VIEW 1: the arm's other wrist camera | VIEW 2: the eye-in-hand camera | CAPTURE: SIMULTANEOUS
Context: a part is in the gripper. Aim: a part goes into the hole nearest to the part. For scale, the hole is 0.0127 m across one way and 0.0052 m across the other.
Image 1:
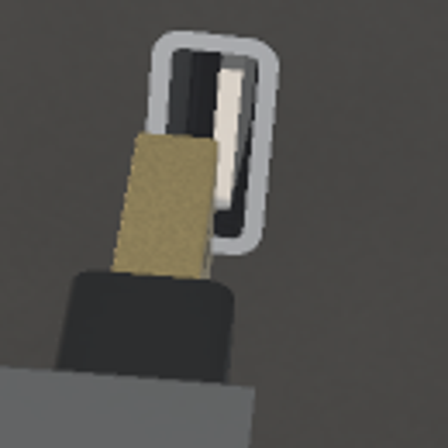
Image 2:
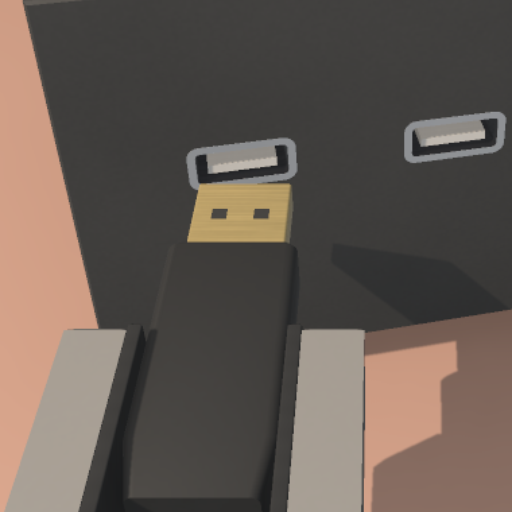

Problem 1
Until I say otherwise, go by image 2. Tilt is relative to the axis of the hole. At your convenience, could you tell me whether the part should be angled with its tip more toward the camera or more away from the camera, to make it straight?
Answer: Away

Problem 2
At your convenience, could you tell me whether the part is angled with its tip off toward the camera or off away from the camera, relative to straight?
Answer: Toward

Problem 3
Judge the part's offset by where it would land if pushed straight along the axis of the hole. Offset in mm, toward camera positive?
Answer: 0.9 mm

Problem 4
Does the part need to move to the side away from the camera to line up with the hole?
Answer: Yes

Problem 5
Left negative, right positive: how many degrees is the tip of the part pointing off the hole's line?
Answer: 11.6°

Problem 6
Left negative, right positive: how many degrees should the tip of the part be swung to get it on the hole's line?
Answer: -11.6°

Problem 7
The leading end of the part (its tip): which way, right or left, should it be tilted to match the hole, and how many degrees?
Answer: Left, 11.6°
